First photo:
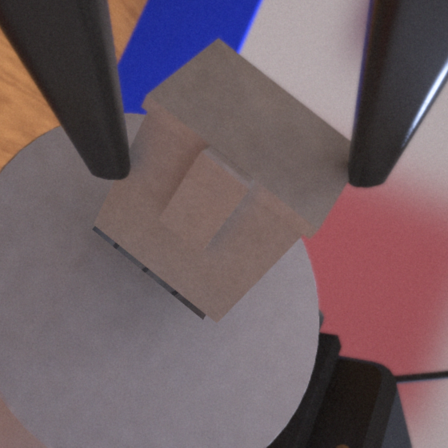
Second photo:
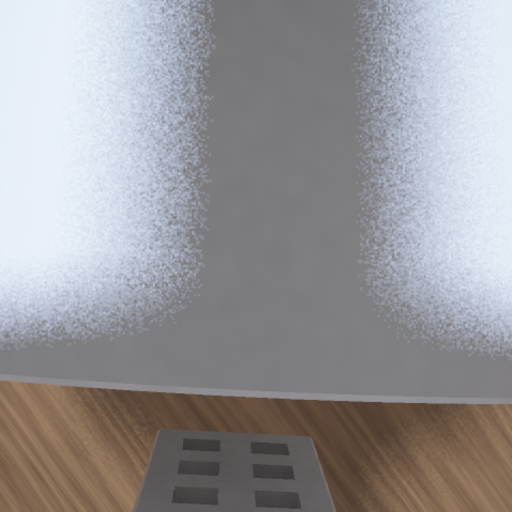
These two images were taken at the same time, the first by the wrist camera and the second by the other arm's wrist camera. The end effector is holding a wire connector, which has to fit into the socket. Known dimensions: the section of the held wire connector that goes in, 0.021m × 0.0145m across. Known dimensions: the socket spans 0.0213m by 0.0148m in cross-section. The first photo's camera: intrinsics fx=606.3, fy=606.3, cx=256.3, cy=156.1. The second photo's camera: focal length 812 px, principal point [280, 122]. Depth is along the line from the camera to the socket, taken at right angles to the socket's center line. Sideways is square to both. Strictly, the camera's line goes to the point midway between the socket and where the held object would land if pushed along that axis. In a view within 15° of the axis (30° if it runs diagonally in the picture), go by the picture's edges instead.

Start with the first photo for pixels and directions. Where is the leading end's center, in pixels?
[183, 240]

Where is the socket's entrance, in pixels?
[172, 240]

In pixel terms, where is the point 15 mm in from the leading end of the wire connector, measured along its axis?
[224, 182]

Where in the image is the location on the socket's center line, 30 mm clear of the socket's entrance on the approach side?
[282, 147]

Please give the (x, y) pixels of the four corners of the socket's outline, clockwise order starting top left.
[145, 167], [243, 250], [203, 319], [92, 229]

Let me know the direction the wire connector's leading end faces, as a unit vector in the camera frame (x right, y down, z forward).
[-0.43, 0.58, 0.69]

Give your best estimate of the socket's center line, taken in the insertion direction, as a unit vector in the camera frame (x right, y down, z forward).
[-0.54, 0.47, 0.70]

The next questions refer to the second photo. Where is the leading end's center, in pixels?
[236, 469]

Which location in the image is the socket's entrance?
[190, 362]

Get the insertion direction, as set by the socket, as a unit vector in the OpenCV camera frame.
[0.05, -0.97, 0.24]

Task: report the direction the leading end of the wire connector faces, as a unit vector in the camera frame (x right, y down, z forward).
[0.07, -0.99, 0.09]

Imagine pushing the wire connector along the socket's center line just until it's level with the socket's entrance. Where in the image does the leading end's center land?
[242, 365]

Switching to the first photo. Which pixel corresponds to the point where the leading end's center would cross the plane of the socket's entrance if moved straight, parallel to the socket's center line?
[159, 260]

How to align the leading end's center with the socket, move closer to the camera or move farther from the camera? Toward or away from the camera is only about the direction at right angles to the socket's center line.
farther

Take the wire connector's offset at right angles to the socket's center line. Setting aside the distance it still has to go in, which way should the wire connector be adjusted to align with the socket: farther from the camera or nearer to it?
Farther

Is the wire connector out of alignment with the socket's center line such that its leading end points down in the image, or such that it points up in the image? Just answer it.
down

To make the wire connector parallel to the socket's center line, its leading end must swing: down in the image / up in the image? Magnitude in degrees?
9 degrees up

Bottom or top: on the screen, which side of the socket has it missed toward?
bottom

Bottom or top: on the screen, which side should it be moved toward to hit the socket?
top

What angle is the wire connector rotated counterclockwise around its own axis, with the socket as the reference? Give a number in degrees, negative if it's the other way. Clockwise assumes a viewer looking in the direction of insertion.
-5

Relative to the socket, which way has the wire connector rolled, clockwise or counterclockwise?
clockwise

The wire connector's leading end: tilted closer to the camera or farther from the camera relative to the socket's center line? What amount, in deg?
1 degree farther

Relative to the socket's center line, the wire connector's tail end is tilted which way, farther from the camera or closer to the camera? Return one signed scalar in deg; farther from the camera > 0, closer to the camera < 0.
-1

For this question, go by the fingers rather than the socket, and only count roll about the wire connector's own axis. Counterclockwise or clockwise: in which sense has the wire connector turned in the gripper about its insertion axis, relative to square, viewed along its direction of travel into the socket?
Clockwise

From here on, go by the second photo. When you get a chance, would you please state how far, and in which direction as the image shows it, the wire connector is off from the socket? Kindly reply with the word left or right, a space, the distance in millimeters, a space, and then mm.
right 4.3 mm

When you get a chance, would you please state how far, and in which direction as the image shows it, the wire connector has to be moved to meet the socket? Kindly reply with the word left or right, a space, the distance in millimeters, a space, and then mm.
left 4.3 mm
